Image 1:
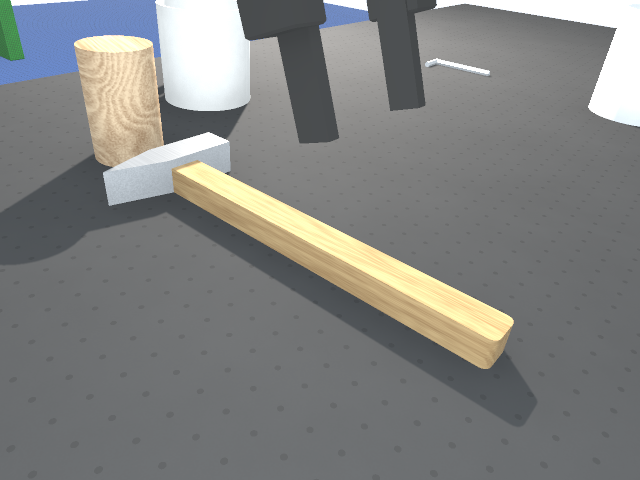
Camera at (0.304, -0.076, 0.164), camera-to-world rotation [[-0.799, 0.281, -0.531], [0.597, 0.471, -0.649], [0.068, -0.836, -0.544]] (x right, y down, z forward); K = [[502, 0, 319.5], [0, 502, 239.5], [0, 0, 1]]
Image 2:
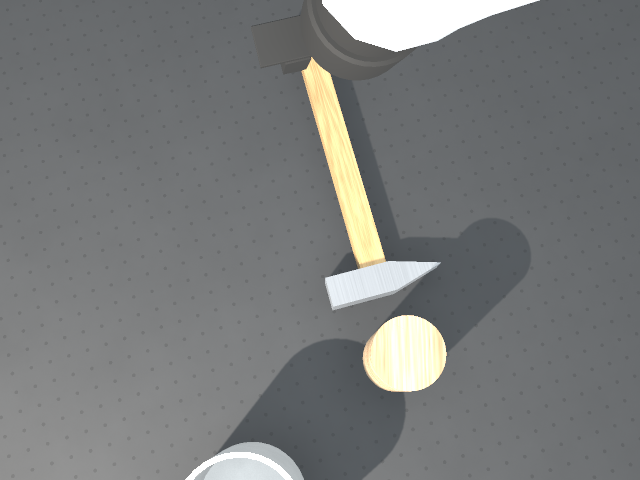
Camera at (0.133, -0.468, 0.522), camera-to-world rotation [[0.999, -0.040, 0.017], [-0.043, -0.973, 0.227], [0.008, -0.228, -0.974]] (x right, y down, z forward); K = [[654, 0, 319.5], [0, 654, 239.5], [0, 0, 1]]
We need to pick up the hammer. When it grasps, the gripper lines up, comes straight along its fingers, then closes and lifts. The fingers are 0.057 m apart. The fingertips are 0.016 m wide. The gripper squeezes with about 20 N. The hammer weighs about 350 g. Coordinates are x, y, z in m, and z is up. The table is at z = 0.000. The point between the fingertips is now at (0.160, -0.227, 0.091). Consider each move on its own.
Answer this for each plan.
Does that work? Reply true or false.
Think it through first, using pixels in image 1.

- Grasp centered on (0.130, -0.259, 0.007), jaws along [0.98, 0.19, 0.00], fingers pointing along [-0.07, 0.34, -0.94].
Open fingertips: (321, 253) and (382, 218)
Their height above the table: 0.007 m
Way in: a finger hits the hammer at (299, 232).
Answer: false

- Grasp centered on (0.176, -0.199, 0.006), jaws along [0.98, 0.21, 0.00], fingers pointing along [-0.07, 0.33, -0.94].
Open fingertips: (320, 355) and (394, 296)
Their height above the table: 0.006 m
Way in: a finger hits the hammer at (377, 267).
Answer: false

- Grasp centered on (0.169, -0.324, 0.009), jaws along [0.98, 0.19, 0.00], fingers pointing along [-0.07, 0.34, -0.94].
Open fingertips: (204, 215) and (274, 187)
Their height above the table: 0.009 m
Way in: clear.
The fingers overlap it by 0.012 m from their tips.
Width at the pads: 0.021 m
Once gripped, the pads press on it head-on.
Weight: about 350 g
Center of mass: (194, 174)
The pads can hold that.
Answer: true
